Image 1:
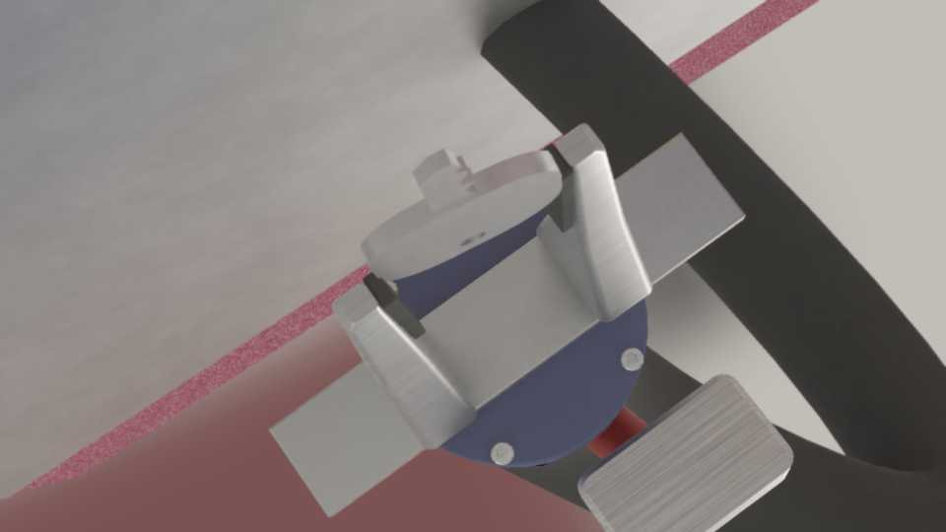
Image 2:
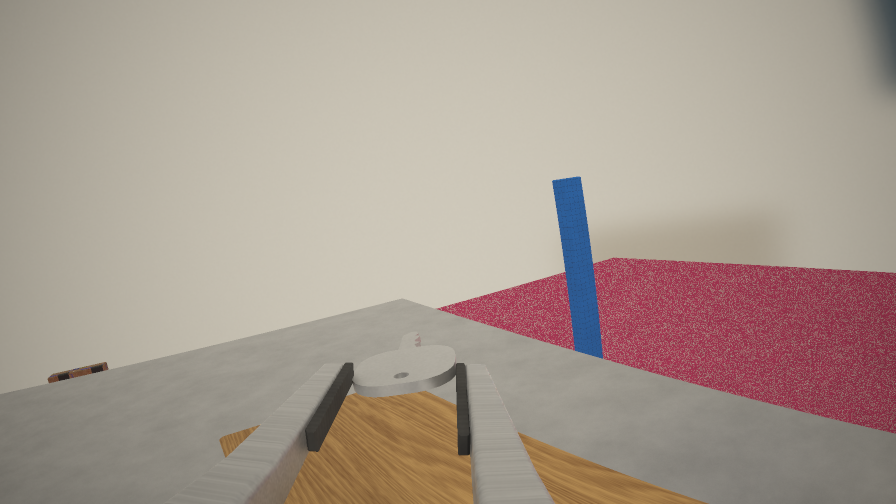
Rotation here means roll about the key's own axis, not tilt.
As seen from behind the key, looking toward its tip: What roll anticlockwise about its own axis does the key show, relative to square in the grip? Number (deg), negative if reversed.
+9
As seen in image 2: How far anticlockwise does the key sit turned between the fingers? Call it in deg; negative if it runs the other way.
+9
